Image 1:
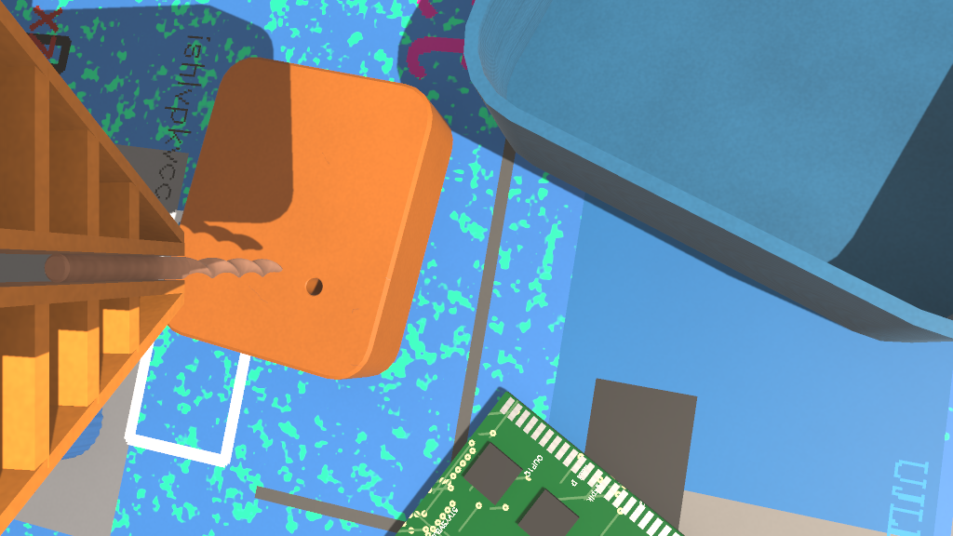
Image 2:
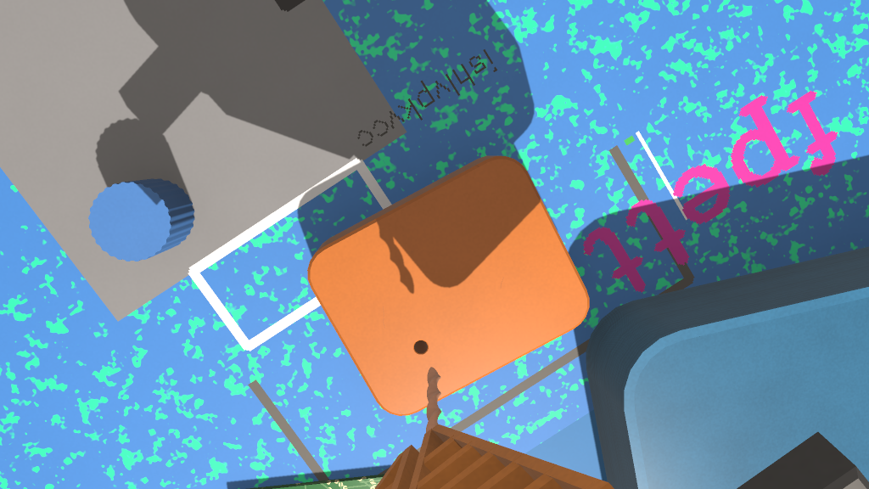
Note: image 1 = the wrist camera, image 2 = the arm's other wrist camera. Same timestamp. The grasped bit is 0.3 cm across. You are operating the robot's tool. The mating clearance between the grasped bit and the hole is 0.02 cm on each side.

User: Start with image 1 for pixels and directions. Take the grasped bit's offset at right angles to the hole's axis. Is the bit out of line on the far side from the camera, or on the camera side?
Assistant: On the camera side, 1.1 mm.

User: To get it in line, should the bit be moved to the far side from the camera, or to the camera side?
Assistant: To the far side from the camera, 1.1 mm.

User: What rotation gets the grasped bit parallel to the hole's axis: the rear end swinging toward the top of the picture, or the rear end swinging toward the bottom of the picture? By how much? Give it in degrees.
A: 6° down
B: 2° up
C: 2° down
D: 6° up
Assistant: D

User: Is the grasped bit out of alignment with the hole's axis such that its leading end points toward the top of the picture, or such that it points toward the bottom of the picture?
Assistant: Up

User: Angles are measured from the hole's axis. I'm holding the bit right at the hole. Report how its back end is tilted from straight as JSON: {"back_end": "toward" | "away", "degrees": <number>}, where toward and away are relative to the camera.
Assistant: {"back_end": "toward", "degrees": 3}

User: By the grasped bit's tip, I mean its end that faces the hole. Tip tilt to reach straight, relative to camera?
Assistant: 3° toward the camera.
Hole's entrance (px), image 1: [313, 286]
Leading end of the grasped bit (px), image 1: [274, 268]
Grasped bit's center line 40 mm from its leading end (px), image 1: [115, 268]
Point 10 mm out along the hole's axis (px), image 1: [290, 281]
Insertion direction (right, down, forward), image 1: [0.22, 0.11, 0.97]
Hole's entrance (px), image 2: [420, 347]
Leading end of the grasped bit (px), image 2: [434, 372]
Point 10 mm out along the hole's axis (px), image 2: [422, 359]
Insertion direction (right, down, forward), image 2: [-0.06, -0.14, 0.99]
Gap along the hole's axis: 18.7 mm
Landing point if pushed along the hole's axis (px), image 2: [429, 347]
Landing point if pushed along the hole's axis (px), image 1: [321, 278]

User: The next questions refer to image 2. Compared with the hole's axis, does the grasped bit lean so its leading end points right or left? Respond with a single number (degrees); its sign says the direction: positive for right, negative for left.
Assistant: +5

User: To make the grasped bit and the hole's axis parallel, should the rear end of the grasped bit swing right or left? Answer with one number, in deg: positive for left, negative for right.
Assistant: -5
